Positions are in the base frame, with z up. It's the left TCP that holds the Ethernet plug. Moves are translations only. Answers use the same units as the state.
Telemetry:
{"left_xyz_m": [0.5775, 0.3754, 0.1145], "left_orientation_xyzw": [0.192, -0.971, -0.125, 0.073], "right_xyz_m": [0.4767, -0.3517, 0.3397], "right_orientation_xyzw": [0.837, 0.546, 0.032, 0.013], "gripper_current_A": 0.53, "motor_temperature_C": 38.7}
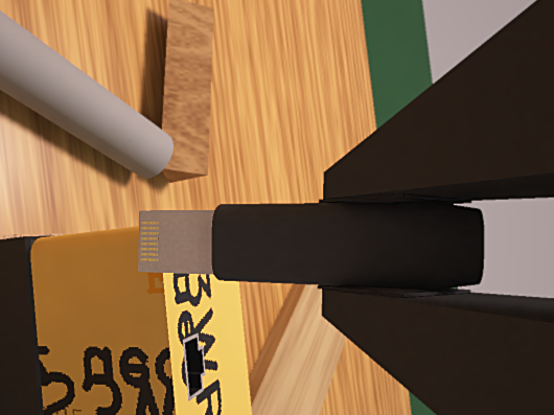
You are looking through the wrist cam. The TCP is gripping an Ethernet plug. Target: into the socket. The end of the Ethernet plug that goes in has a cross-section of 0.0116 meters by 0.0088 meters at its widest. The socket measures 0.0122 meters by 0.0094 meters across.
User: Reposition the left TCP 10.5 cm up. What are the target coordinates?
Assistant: [0.5775, 0.3754, 0.2195]
